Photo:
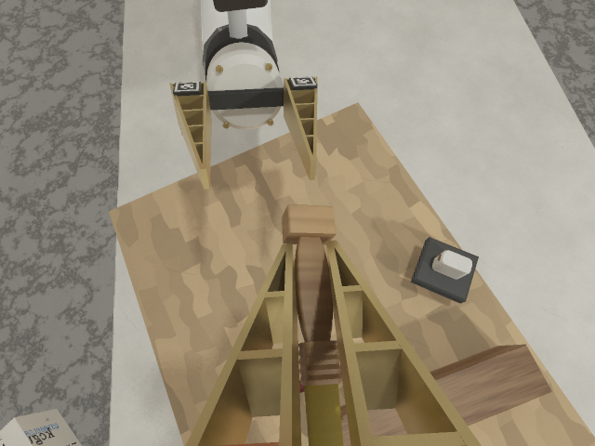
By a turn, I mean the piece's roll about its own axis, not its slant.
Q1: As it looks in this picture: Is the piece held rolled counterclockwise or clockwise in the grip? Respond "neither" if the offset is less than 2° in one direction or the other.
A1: clockwise
